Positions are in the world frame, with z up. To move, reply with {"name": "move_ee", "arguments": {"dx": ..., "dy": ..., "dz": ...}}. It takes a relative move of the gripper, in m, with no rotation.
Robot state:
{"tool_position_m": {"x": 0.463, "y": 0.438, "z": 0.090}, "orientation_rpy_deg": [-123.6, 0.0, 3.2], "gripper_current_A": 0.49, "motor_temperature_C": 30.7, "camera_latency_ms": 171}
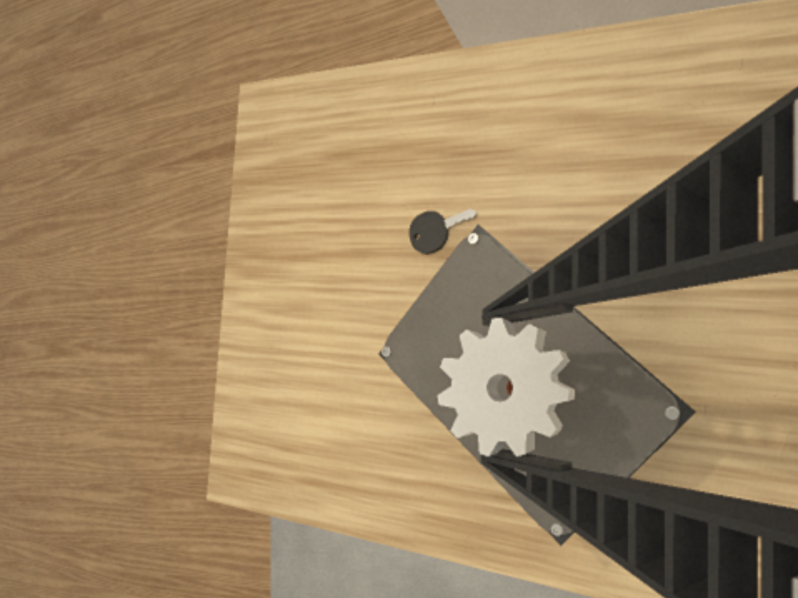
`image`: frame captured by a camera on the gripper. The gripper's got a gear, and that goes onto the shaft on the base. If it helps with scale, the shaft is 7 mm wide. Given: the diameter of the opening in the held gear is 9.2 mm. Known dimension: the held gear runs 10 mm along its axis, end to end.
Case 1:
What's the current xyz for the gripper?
{"x": 0.463, "y": 0.438, "z": 0.090}
